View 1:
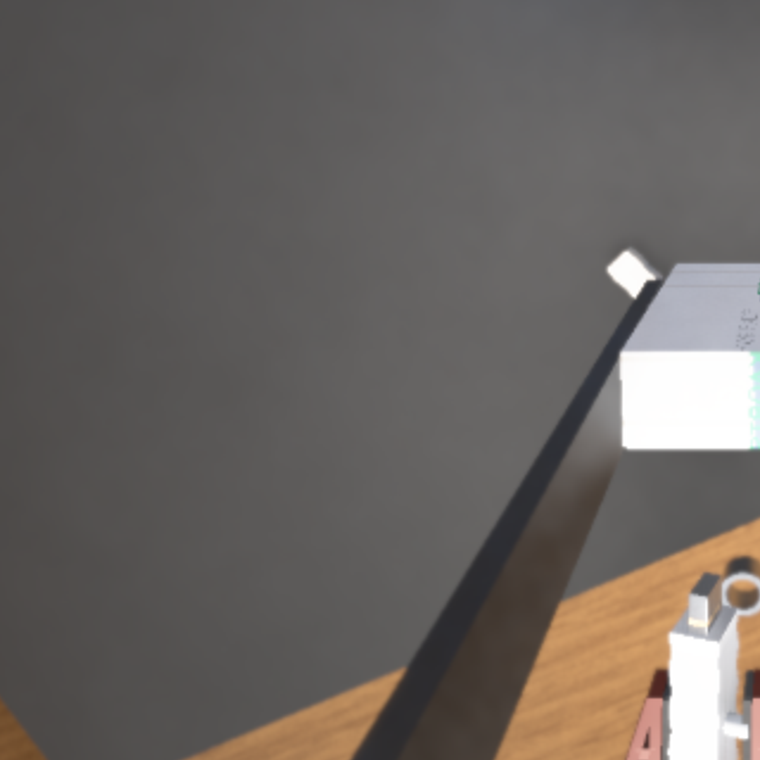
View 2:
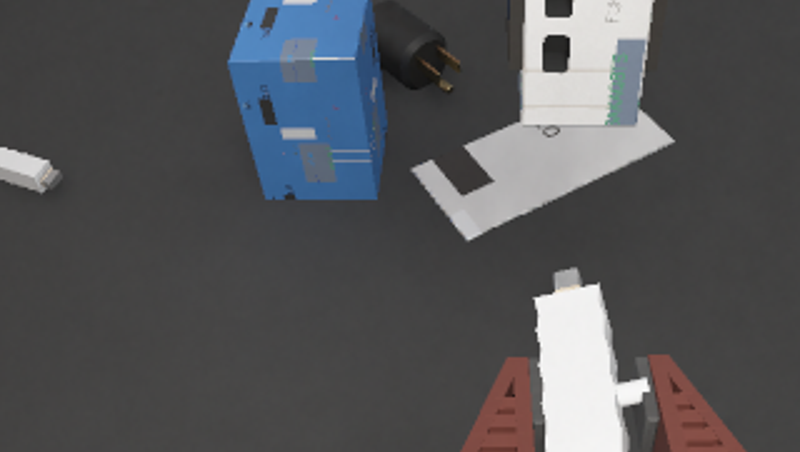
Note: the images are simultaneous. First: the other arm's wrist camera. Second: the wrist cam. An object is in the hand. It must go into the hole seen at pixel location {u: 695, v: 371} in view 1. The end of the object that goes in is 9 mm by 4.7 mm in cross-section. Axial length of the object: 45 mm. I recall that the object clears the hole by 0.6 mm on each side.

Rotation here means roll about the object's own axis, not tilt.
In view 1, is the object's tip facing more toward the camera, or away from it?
toward
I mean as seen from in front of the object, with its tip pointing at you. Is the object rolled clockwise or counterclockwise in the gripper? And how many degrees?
16° clockwise
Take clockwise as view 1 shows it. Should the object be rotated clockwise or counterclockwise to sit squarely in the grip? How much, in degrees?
16° counterclockwise
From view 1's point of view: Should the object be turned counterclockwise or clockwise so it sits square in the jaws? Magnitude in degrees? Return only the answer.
16° counterclockwise
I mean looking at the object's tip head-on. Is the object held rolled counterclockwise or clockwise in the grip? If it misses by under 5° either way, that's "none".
clockwise
